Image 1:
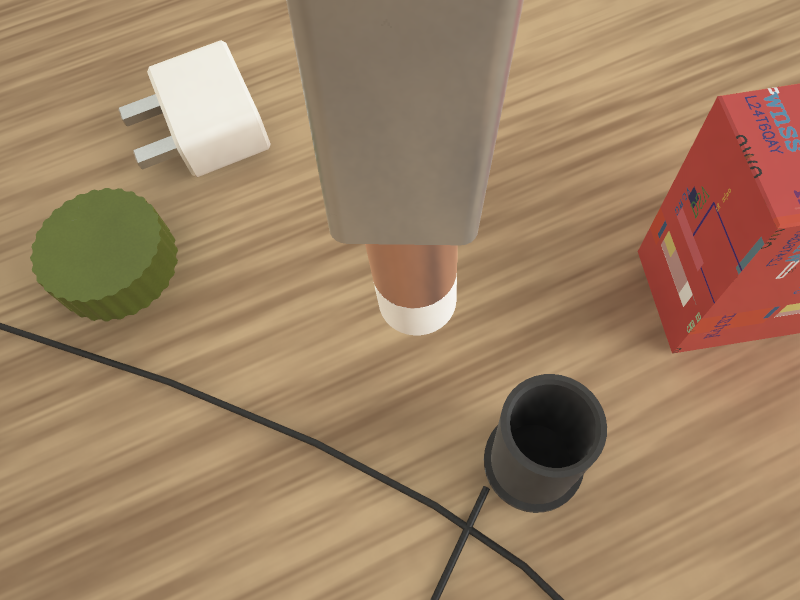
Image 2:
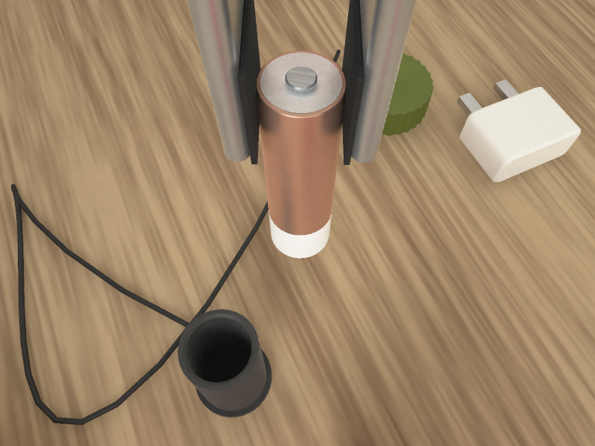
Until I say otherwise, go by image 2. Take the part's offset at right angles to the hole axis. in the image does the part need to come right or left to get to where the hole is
left
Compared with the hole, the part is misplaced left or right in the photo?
Right
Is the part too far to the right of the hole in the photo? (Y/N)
Y
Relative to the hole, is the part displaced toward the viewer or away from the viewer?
Away from the viewer
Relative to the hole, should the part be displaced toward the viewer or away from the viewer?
Toward the viewer
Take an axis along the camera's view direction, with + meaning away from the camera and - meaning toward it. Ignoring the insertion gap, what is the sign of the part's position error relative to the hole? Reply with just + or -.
+
